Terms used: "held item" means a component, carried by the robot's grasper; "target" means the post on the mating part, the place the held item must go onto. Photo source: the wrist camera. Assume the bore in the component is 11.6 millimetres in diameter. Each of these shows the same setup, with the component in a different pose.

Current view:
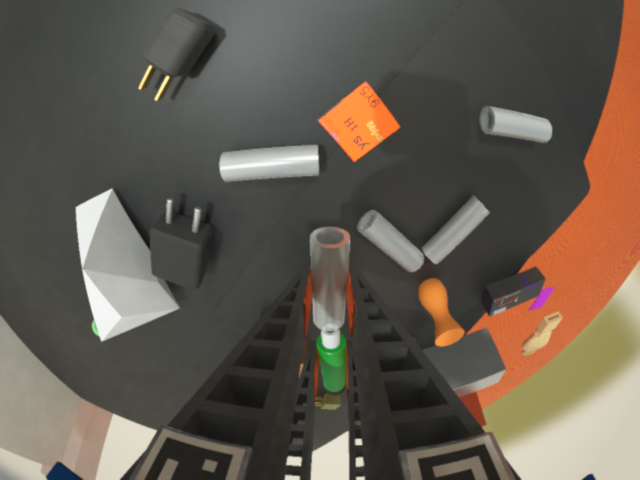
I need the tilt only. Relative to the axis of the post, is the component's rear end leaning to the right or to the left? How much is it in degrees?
Right, 4°
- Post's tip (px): (330, 329)

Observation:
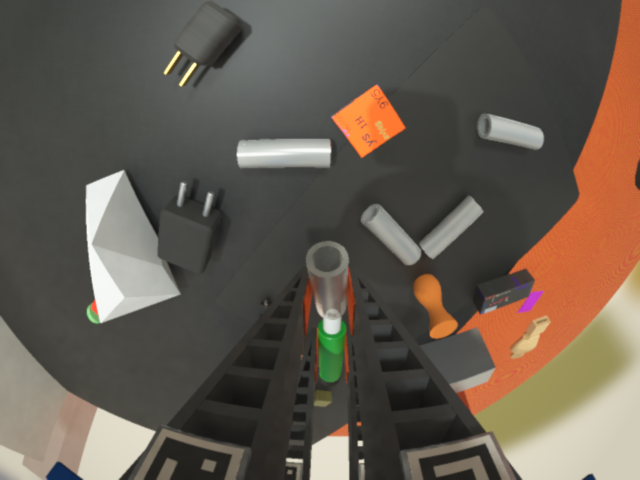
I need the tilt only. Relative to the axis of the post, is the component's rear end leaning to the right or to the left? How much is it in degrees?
Left, 2°
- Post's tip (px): (332, 314)

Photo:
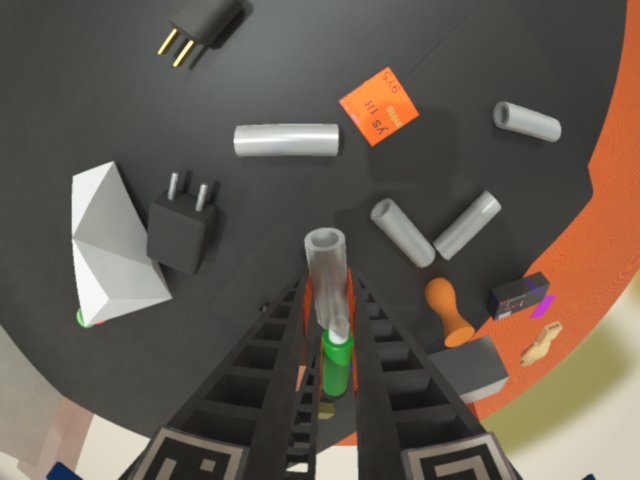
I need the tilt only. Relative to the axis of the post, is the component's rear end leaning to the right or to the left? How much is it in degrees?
Left, 5°
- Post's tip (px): (339, 321)

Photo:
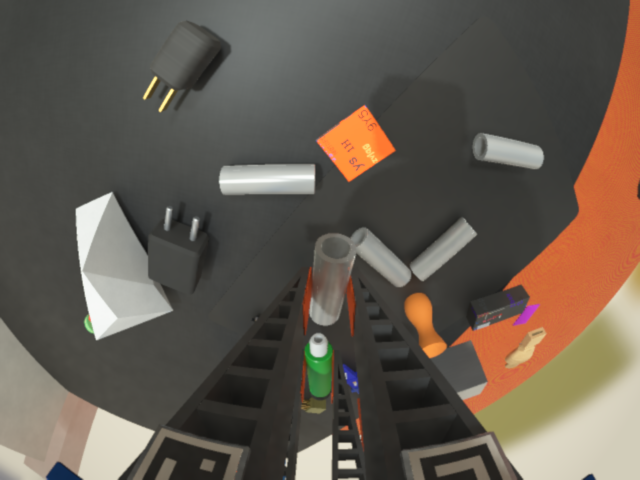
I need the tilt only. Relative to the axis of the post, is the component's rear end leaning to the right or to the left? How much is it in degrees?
Right, 5°
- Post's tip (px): (318, 339)

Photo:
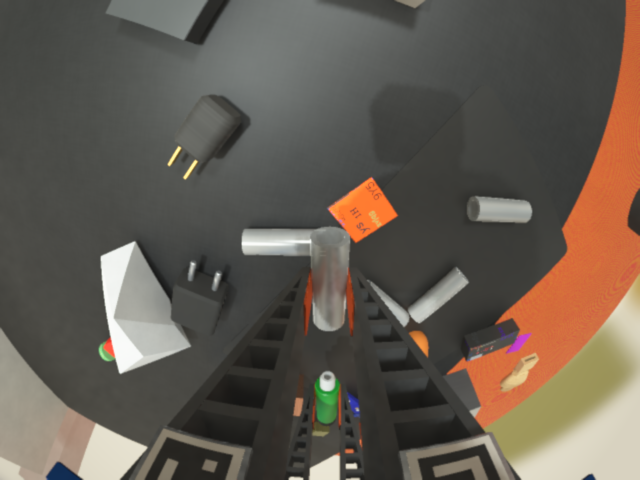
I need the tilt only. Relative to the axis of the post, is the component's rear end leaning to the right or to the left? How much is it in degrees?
0°
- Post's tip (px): (327, 376)

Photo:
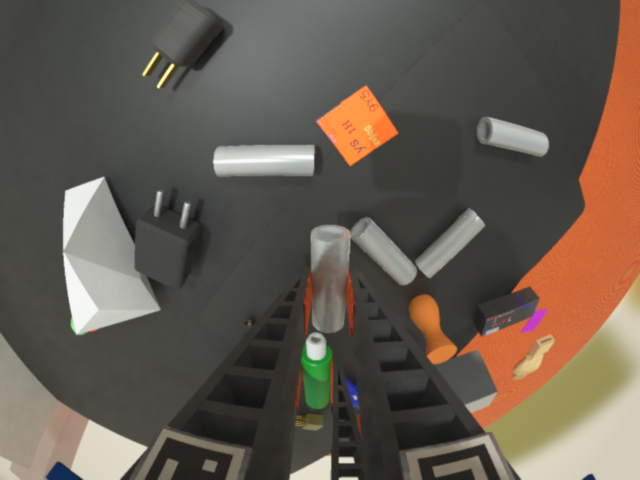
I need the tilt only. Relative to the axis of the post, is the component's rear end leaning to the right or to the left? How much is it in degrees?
0°
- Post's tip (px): (316, 338)
